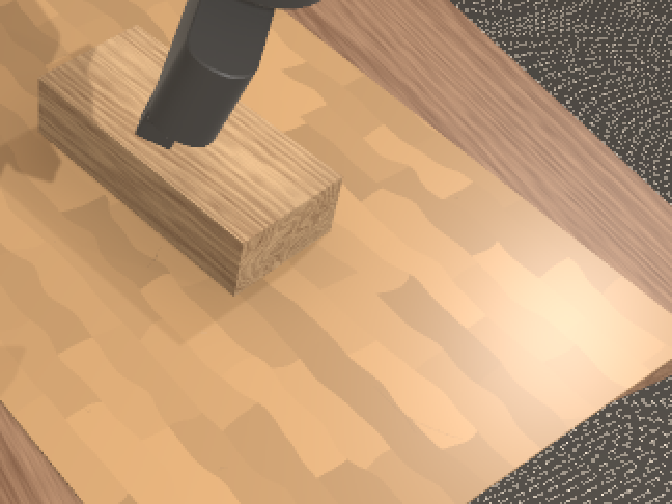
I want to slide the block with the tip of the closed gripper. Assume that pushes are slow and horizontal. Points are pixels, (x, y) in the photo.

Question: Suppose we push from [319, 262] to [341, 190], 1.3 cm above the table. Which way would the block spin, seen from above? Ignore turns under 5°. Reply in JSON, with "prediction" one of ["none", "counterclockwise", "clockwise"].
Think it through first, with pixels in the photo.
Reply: In the photo, it goes mostly up.
The center of mass is at [182, 152]. Projected to the push's height, it's at [181, 160].
The push's line passes right of the center of mass.
Pushing up, right of the center of mass, turns it counterclockwise.
Answer: {"prediction": "counterclockwise"}
